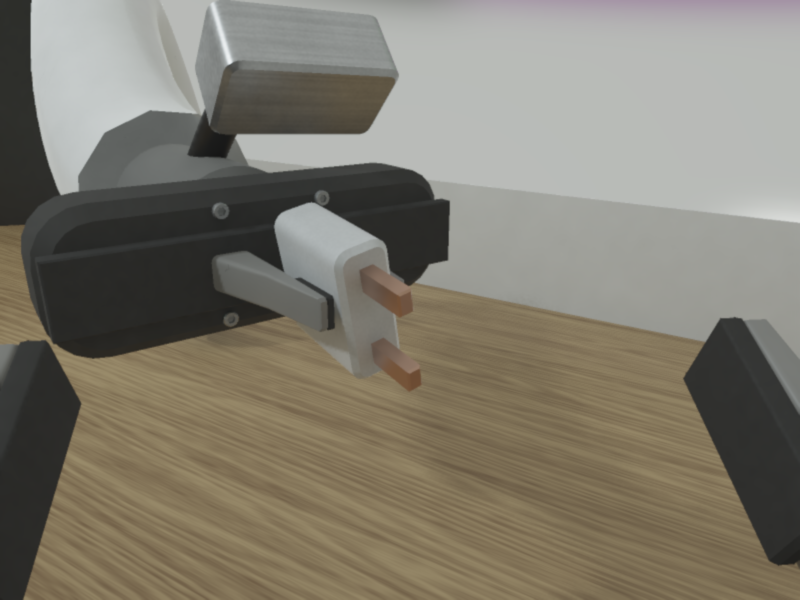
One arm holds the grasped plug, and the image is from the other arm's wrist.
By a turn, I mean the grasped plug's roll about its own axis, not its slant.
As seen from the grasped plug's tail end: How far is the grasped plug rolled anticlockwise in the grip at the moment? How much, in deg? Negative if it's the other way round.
-12
